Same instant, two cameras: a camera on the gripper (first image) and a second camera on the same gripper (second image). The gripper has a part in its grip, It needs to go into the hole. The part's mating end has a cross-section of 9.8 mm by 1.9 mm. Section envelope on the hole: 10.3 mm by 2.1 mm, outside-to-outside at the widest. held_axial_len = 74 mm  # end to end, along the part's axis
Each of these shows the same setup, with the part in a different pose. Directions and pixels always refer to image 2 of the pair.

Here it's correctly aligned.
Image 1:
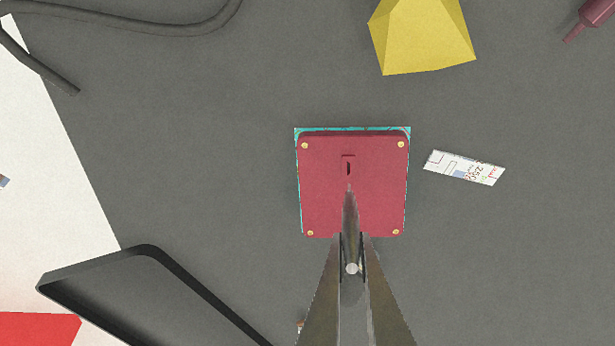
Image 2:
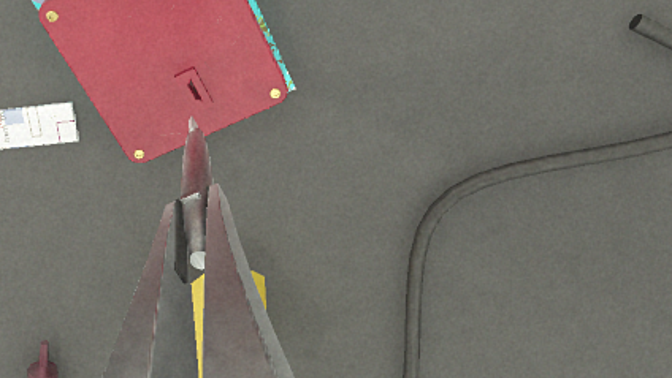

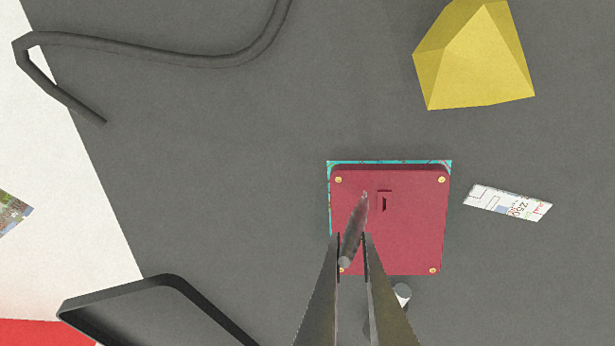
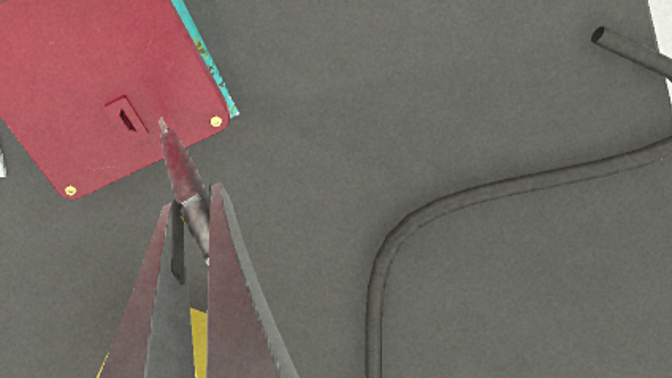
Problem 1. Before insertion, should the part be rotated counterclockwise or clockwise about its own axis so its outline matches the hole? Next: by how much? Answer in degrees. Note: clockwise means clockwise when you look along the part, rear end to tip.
0°
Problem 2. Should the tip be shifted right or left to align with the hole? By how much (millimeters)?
13 mm left
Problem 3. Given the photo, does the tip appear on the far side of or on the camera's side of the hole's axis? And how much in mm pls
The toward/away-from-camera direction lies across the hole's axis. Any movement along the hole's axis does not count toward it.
0 mm
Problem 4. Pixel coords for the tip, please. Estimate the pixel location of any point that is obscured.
(164, 127)
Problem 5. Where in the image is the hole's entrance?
(126, 122)
